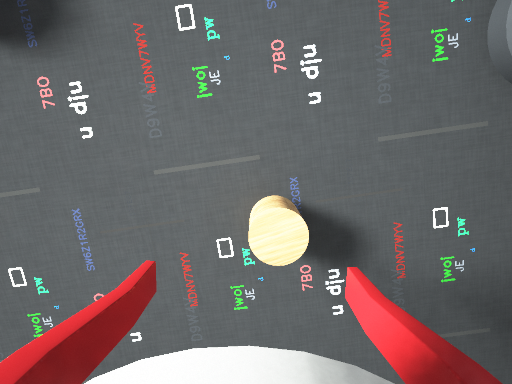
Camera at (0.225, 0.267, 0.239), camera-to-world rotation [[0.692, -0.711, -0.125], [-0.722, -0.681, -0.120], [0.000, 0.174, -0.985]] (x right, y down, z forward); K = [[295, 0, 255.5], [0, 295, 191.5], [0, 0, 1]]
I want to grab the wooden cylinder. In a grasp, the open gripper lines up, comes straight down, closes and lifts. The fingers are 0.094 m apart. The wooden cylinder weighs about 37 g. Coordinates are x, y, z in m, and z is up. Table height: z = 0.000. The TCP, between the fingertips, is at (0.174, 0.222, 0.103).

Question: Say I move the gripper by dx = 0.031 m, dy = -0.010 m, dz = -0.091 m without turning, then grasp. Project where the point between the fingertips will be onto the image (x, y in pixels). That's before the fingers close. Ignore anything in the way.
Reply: (289, 208)

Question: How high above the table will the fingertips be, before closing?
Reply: 0.012 m

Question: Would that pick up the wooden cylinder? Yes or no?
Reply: Yes

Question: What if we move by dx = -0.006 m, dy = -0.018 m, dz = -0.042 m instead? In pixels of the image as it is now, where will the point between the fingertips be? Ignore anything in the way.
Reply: (265, 273)

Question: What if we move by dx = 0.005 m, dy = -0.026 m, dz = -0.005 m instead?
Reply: (294, 300)

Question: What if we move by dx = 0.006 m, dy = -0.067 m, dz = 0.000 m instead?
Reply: (352, 353)

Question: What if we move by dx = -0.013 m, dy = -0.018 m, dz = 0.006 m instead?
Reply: (259, 326)

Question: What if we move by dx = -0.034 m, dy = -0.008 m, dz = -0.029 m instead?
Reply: (222, 303)

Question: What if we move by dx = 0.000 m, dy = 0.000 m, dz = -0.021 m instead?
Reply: (251, 261)

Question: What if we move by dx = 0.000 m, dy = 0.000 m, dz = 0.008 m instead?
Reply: (250, 288)

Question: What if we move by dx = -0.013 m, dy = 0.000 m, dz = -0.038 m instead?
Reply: (238, 265)
